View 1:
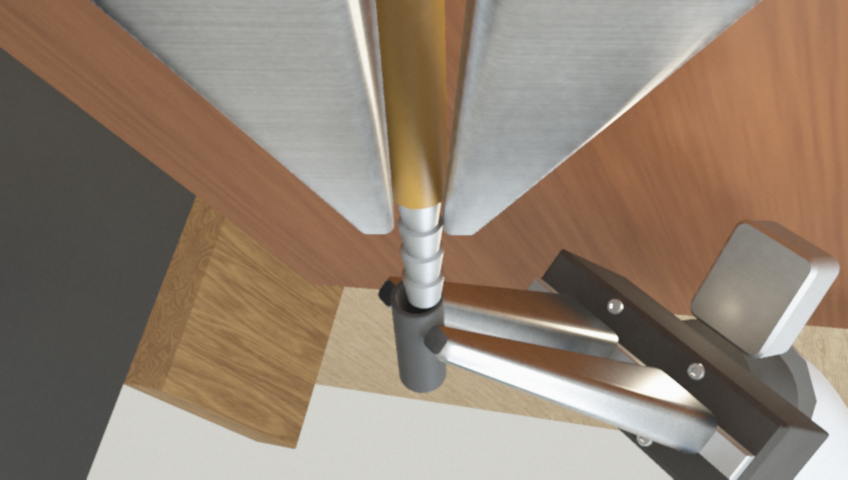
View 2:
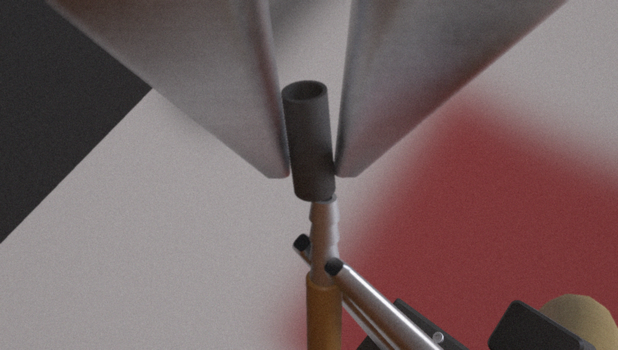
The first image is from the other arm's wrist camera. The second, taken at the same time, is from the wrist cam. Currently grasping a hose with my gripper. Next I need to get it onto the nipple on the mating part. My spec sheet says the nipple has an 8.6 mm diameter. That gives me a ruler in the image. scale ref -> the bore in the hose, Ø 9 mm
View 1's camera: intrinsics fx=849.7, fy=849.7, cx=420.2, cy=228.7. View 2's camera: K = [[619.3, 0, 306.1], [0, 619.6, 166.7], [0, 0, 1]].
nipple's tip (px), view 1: [424, 295]
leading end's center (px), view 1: [417, 296]
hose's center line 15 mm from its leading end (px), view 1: [420, 336]
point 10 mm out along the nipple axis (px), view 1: [425, 327]
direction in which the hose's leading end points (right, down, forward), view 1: [-0.04, -0.66, -0.75]
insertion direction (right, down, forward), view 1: [-0.04, -0.73, -0.68]
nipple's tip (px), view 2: [324, 197]
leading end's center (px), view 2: [314, 189]
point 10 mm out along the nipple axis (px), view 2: [324, 165]
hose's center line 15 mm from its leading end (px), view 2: [309, 142]
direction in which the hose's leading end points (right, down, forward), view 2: [0.10, 0.82, 0.57]
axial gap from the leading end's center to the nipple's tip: 2.4 mm
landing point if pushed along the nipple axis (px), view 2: [315, 197]
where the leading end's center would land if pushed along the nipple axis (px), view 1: [416, 288]

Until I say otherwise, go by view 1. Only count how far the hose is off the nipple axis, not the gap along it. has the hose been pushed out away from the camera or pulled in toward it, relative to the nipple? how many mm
pushed out away from the camera, 2.1 mm

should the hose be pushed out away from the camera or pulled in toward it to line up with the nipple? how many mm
pulled in toward the camera, 2.1 mm

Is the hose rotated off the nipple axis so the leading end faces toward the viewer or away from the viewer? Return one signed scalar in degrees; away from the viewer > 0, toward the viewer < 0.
-6

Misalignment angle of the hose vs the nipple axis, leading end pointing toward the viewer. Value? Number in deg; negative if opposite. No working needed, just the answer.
6

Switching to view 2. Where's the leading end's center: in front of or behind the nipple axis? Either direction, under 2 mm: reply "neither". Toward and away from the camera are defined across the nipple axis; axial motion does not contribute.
neither
